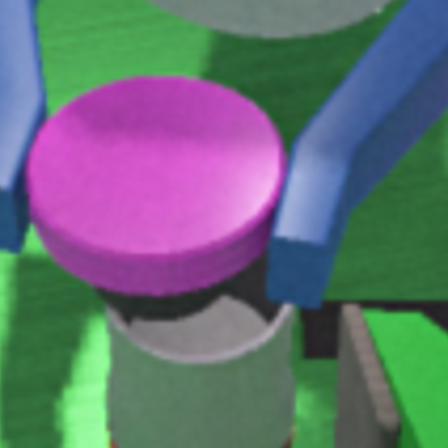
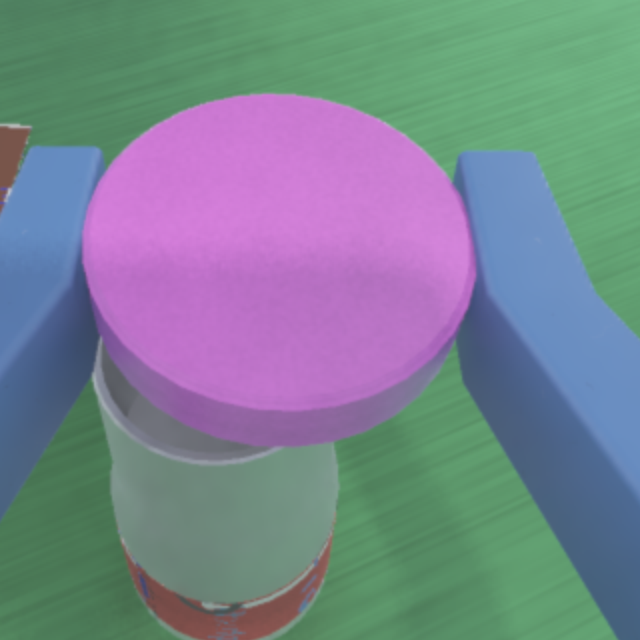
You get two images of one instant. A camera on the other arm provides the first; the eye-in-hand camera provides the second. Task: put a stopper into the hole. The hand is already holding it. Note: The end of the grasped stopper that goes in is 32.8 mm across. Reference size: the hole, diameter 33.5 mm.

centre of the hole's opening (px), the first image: [198, 281]
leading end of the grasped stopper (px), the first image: [161, 263]
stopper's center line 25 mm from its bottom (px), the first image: [155, 171]
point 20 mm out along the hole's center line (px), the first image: [197, 215]
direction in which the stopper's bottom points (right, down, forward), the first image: [0.06, 0.68, 0.73]
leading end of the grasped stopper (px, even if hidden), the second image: [269, 346]
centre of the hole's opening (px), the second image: [217, 343]
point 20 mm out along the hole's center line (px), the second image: [211, 254]
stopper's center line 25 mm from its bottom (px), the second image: [277, 239]
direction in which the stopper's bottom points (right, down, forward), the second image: [-0.01, 0.68, 0.74]
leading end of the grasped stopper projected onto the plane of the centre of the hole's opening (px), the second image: [268, 353]
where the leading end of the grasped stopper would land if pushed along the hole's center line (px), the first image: [161, 268]

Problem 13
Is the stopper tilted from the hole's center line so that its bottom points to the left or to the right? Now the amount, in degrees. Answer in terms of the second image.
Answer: left, 1.8°

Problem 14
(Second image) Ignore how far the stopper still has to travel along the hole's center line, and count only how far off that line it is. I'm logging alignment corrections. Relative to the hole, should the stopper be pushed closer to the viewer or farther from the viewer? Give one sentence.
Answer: It should be pushed farther from the viewer.

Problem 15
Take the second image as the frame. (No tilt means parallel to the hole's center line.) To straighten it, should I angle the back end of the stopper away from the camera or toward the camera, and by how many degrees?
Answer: Away from the camera, 3.7 degrees

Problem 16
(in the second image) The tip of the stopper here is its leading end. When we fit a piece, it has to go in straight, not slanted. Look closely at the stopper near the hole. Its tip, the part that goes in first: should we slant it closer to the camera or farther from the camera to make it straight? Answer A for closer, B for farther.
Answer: A
